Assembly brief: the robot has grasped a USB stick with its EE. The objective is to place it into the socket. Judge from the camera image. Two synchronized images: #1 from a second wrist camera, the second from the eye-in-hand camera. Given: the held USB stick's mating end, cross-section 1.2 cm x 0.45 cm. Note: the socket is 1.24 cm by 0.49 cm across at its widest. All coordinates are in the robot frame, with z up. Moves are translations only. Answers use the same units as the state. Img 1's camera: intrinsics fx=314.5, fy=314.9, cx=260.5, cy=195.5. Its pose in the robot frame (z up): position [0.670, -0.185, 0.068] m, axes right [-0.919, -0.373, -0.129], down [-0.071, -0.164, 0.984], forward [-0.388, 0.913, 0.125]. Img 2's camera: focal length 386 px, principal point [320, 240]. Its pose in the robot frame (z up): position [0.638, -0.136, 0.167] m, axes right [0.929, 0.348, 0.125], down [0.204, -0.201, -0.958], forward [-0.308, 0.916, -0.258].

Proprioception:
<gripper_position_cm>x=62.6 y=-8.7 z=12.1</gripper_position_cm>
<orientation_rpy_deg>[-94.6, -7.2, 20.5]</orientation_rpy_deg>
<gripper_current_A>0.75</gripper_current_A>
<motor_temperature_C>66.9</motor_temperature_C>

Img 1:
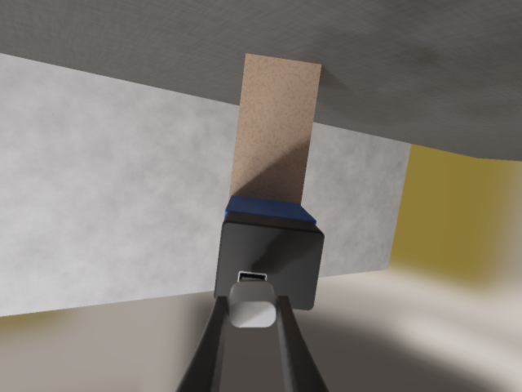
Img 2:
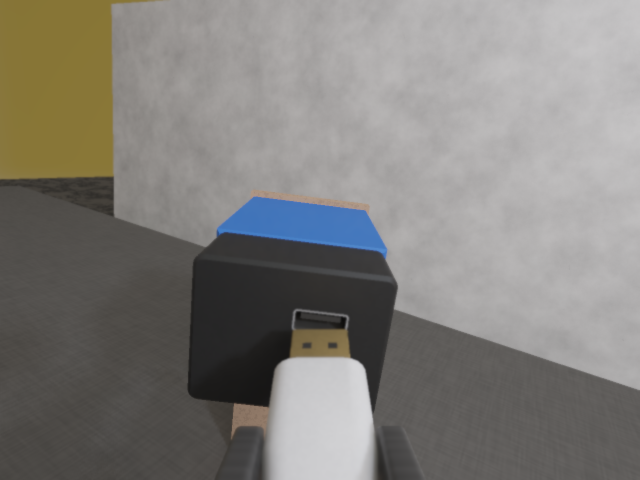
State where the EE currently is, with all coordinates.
x=62.6 y=-8.7 z=12.1
